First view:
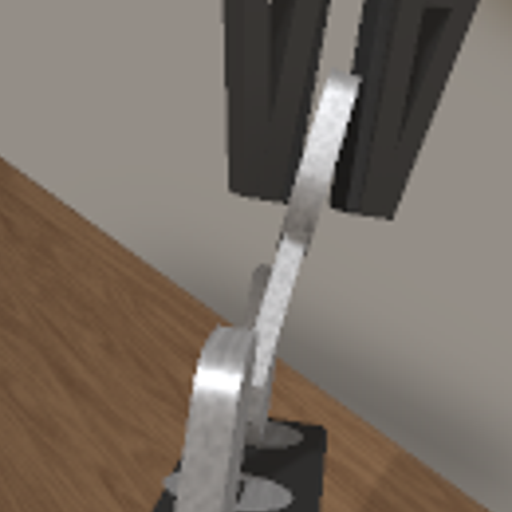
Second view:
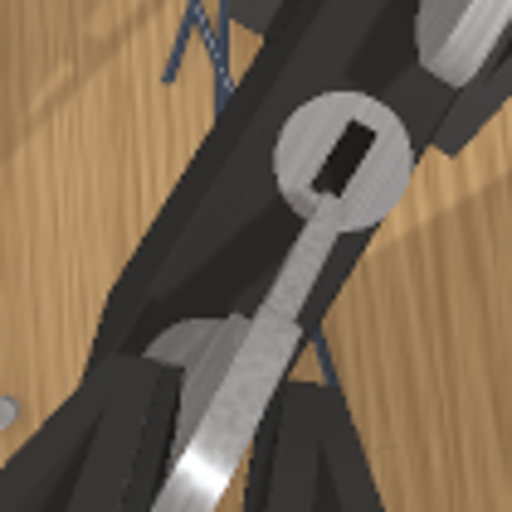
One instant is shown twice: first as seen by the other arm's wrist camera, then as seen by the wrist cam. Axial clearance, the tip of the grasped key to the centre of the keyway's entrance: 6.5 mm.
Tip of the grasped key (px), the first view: (239, 419)
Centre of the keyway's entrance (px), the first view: (228, 489)
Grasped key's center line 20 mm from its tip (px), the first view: (294, 240)
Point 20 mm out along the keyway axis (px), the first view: (256, 289)
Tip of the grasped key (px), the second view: (332, 205)
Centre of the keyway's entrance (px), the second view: (343, 161)
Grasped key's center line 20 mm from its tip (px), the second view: (249, 366)
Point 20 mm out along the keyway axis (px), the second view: (342, 258)
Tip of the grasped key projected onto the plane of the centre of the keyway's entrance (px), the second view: (333, 176)
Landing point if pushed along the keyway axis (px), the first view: (230, 485)

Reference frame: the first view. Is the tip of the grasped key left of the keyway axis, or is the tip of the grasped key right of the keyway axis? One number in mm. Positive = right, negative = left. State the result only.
0

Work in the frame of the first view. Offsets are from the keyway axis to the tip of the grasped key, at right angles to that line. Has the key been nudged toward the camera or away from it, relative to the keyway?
Away from it

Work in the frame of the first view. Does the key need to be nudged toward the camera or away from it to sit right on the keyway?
Toward it

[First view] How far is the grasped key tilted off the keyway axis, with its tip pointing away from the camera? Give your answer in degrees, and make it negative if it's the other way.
-22

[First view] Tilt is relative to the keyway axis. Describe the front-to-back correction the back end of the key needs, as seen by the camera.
Leaning toward the camera

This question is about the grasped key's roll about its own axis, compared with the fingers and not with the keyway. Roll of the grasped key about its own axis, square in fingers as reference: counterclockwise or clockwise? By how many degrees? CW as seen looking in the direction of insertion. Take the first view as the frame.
20° clockwise

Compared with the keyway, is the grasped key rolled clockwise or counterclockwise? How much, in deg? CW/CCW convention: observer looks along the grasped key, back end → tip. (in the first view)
3° counterclockwise

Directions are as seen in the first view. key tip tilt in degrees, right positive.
-10

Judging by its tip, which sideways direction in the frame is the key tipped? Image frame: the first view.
Left
